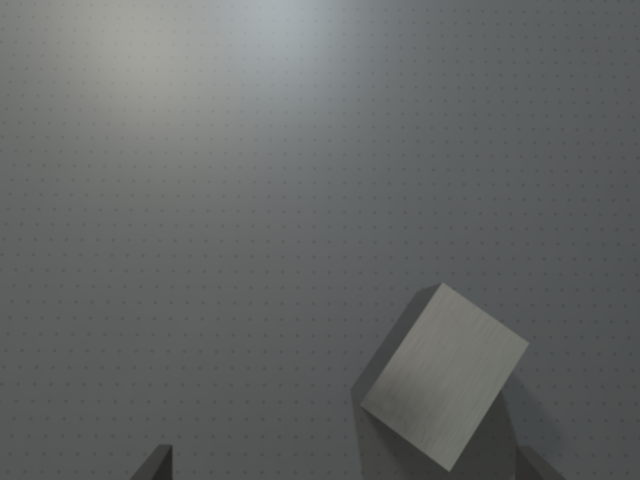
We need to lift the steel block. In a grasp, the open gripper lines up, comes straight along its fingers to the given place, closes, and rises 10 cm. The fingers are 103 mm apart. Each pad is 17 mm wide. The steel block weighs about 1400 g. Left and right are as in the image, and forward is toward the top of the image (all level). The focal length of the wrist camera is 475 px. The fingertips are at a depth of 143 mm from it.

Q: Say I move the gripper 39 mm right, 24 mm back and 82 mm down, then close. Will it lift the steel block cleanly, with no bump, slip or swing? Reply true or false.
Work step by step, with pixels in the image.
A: Open fingertips: (305, 475) and (528, 476)
Their height above the table: 45 mm
Way in: clear.
The fingers overlap it by 8 mm from their tips.
They meet a corner or a slope.
That's too steep for friction to hold.
Answer: false

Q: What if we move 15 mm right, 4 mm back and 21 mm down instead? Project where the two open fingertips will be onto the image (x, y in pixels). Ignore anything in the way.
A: (235, 465) and (534, 466)
